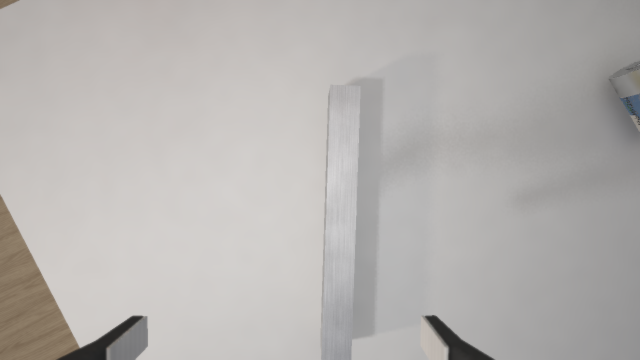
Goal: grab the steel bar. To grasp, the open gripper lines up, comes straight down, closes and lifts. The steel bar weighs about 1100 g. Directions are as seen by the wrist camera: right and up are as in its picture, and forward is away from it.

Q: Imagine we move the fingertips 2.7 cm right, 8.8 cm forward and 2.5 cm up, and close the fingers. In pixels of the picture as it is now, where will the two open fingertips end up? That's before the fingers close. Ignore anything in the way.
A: [262, 229] and [414, 230]

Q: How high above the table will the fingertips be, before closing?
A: 3.5 cm

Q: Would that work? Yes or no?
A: No

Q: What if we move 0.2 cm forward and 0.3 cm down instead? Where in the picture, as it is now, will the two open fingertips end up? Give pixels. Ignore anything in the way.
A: [150, 337] and [418, 336]

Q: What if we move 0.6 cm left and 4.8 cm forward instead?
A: [190, 285] and [381, 285]
